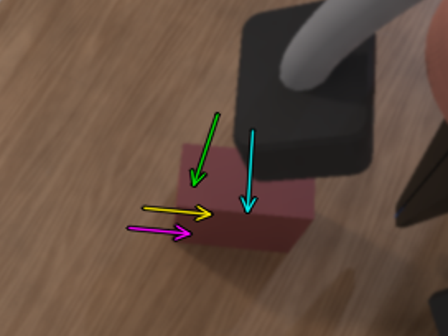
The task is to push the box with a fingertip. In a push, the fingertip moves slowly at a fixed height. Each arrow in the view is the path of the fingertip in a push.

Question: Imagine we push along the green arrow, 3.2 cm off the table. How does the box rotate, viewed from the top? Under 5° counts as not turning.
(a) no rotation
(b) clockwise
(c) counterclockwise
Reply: c
